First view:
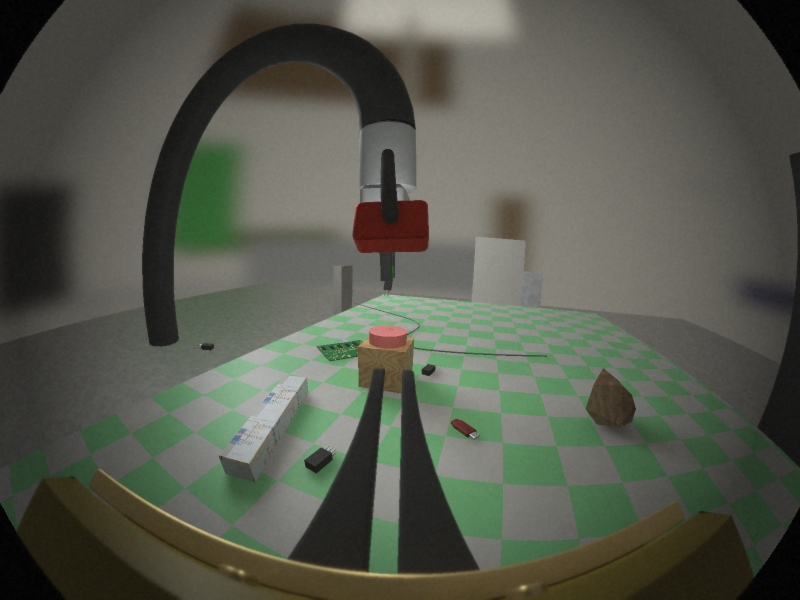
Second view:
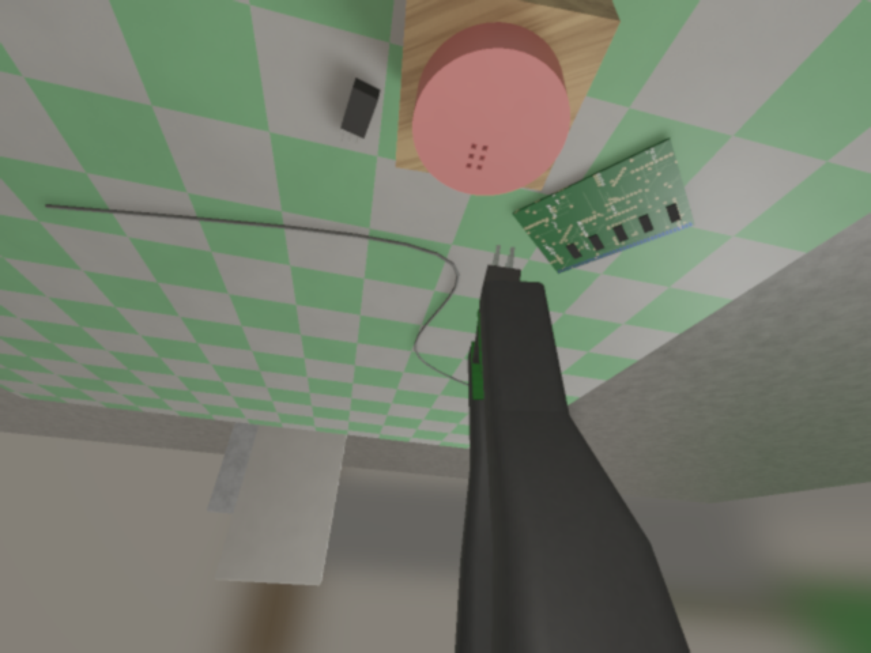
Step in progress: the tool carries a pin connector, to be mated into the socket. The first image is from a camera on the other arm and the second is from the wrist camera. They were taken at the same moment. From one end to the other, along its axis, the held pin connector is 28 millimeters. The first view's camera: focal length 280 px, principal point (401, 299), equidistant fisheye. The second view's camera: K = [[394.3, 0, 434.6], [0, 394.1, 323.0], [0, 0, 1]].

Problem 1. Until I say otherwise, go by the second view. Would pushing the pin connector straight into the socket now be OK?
No. Tilt the pin connector's rear end 7 deg right and 5 deg closer to the camera, pivoting on its tip. Roll it 7 deg clockwise, as seen from its rear end. Move the pin connector 6.9 mm left and 0.8 mm farther from the camera. Then slide it straight in.
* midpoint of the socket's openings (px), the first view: (391, 329)
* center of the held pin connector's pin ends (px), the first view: (386, 295)
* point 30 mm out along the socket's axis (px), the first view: (392, 305)
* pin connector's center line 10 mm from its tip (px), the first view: (387, 287)
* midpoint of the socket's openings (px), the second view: (476, 157)
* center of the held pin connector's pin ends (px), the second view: (503, 255)
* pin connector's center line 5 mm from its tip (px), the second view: (501, 271)
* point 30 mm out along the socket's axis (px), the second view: (476, 227)
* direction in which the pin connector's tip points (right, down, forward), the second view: [0.16, -0.90, 0.41]
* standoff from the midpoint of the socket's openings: 41.2 mm
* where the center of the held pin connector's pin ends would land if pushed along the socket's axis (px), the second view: (498, 153)
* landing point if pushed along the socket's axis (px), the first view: (385, 329)
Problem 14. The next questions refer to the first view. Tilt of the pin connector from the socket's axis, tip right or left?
left
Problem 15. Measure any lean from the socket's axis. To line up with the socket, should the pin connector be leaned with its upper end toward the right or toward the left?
Its upper end should be leaned toward the left.
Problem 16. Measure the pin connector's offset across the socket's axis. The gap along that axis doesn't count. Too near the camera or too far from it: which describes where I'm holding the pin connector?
Too near the camera.
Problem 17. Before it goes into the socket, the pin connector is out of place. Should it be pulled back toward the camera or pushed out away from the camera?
Pushed out
